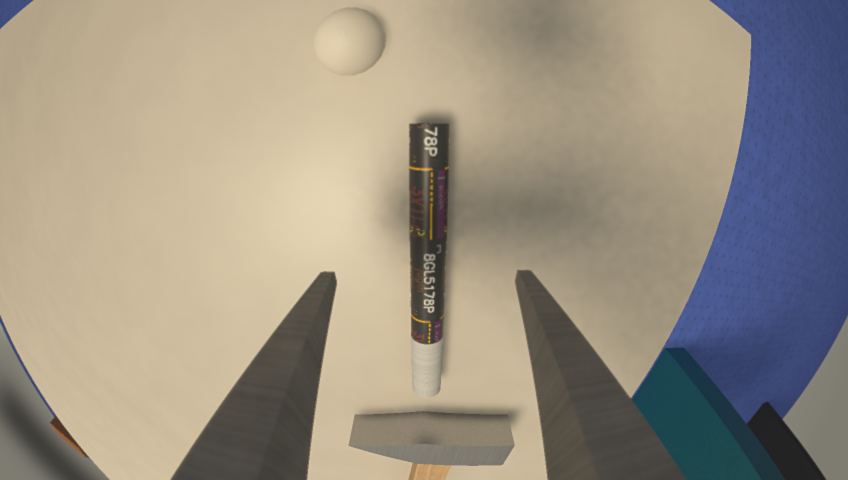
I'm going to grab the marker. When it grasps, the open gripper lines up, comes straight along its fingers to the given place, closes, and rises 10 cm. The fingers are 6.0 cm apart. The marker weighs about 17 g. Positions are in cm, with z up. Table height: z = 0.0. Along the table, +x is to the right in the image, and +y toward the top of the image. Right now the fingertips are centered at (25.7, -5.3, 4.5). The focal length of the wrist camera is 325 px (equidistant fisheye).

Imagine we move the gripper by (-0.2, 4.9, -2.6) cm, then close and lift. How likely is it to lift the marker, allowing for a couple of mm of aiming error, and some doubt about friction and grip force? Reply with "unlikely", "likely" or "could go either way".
unlikely
